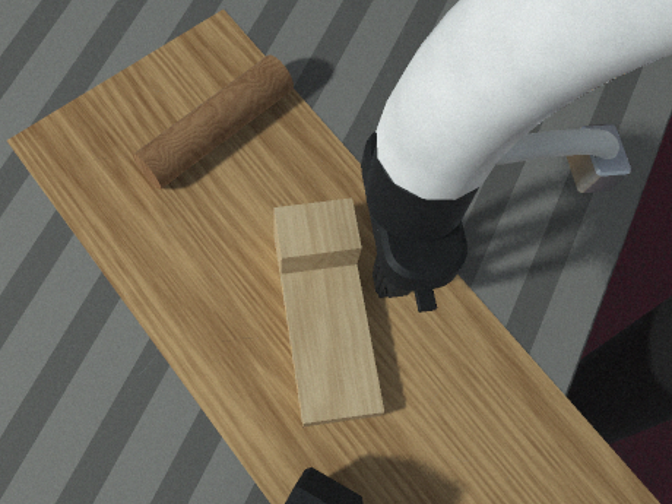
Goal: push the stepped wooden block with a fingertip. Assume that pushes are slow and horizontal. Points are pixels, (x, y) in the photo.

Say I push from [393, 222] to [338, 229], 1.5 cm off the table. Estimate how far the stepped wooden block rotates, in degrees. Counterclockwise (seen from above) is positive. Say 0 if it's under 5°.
9
